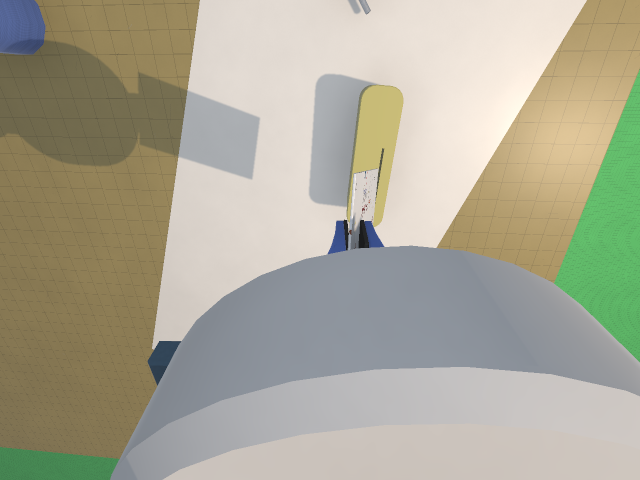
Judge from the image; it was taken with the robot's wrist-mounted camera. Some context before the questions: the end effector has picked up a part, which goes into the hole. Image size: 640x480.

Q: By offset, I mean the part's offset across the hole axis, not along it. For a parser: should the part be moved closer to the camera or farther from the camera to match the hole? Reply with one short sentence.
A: It should be moved farther from the camera.
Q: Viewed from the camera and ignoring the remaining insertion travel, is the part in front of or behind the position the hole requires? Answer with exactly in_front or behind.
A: in_front
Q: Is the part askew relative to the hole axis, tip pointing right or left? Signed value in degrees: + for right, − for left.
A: 6
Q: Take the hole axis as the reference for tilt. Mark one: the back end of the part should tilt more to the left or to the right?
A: right
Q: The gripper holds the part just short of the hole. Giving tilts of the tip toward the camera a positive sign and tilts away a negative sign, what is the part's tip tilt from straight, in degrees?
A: -14°
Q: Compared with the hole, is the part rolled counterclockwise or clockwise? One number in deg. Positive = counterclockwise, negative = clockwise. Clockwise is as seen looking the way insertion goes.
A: 3
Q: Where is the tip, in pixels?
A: (373, 214)
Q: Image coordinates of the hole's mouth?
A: (377, 182)
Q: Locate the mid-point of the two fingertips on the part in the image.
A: (352, 234)
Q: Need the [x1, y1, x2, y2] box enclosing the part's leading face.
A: [368, 170, 378, 254]
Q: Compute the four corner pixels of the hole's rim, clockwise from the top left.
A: (382, 149), (384, 149), (373, 213), (371, 213)
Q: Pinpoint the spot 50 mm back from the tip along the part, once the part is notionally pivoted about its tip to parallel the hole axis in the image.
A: (380, 254)
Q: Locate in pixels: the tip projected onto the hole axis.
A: (387, 216)
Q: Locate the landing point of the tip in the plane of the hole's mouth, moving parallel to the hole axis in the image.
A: (367, 181)
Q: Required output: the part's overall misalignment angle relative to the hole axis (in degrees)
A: 16°
